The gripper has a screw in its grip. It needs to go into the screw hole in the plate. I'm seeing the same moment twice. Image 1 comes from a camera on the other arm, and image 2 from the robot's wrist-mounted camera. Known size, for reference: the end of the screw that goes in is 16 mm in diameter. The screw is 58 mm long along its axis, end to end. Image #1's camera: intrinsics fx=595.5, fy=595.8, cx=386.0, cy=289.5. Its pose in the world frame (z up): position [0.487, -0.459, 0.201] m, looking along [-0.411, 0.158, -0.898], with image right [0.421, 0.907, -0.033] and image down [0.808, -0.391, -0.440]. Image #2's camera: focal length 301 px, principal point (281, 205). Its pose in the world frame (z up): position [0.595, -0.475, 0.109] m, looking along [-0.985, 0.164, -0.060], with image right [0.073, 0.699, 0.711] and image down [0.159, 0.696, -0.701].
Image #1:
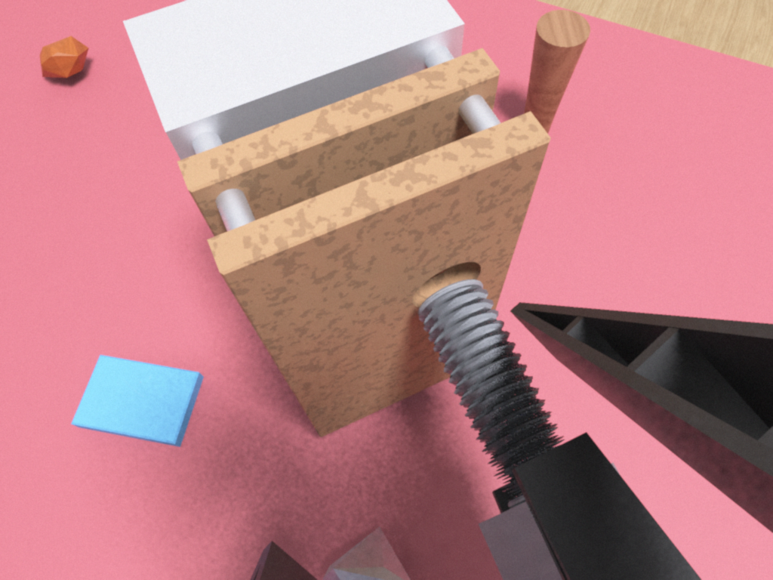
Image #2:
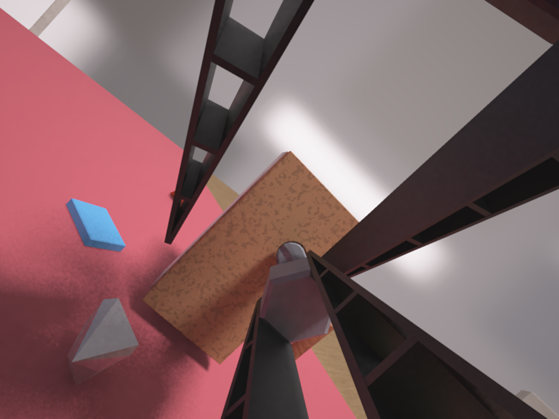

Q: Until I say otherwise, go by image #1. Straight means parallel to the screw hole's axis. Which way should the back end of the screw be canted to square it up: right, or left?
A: It should be canted right.
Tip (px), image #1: (449, 297)
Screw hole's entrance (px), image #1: (446, 285)
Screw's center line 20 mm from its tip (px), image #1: (490, 380)
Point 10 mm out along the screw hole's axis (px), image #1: (468, 323)
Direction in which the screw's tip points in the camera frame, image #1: [-0.38, -0.84, 0.39]
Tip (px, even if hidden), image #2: (291, 256)
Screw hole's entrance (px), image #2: (291, 255)
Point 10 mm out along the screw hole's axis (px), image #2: (293, 262)
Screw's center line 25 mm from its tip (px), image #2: (293, 273)
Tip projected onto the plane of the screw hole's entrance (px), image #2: (290, 254)
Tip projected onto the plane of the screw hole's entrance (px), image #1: (443, 287)
